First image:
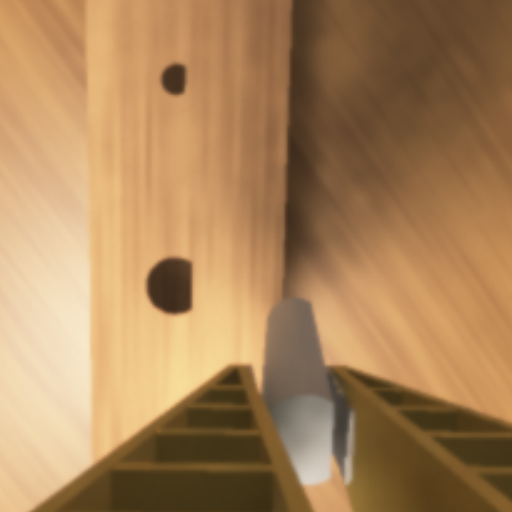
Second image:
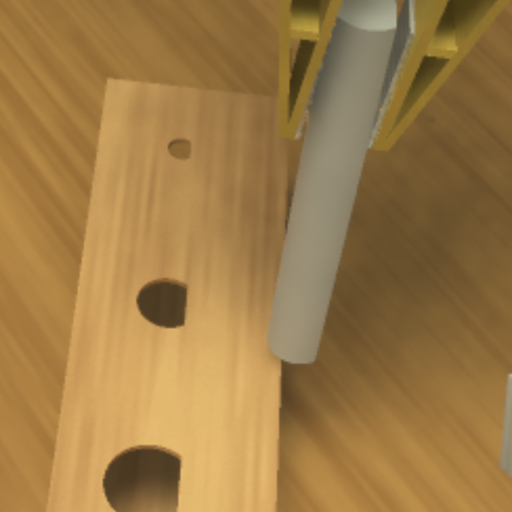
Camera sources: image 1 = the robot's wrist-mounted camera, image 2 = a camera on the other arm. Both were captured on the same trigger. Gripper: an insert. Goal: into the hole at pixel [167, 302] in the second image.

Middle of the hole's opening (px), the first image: (174, 286)
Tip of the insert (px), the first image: (294, 325)
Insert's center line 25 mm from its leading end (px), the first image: (296, 346)
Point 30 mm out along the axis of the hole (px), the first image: (167, 307)
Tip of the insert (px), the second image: (297, 339)
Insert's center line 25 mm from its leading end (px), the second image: (313, 265)
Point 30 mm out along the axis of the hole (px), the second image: (184, 214)
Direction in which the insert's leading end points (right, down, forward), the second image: [0.03, 0.58, 0.81]
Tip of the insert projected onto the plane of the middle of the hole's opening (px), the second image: (294, 348)
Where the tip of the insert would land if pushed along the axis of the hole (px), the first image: (293, 322)

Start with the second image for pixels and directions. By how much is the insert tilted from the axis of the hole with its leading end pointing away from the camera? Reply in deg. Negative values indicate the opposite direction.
0

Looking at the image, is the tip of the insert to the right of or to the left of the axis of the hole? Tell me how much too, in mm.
29 mm right

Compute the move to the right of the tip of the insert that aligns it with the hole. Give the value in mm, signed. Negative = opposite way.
-29

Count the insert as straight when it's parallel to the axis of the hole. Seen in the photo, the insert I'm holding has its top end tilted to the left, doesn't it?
Yes

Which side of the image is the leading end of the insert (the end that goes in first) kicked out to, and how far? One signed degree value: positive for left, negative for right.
-3°

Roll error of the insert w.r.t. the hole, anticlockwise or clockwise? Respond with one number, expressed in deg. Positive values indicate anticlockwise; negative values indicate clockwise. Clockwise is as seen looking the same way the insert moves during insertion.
0

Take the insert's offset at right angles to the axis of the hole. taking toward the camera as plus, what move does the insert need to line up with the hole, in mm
-4 mm

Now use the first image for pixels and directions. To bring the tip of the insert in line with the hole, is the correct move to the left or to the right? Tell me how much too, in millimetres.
28 mm left

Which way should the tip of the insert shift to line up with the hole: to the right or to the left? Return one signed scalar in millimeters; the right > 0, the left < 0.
-28
